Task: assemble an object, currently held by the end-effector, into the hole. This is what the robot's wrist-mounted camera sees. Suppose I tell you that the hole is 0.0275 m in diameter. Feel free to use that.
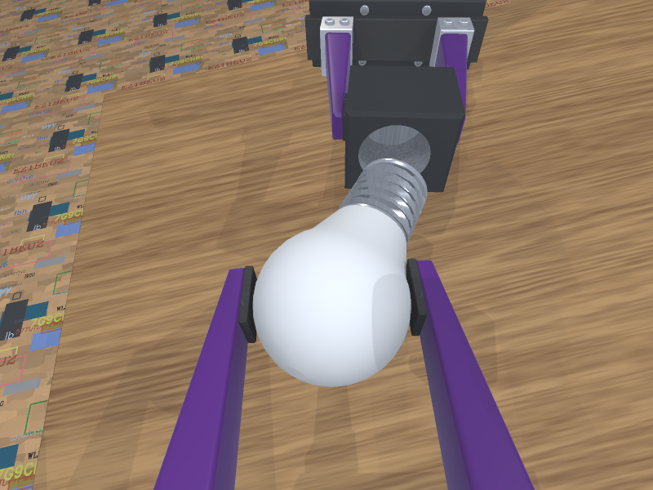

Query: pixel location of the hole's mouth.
[393, 156]
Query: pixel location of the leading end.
[393, 185]
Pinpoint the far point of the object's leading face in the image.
[394, 209]
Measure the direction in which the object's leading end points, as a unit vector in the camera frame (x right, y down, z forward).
[0.43, -0.71, 0.56]
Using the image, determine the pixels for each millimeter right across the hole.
2.6
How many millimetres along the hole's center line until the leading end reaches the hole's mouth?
15 mm
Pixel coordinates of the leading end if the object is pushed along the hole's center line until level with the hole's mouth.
[393, 160]
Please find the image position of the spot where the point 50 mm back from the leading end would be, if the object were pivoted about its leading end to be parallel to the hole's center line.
[397, 304]
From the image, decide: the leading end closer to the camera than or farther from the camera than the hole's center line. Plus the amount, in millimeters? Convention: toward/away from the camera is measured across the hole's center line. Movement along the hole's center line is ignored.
Farther, 2 mm
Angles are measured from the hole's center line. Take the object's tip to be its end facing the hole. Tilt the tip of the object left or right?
Left
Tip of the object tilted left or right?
Right
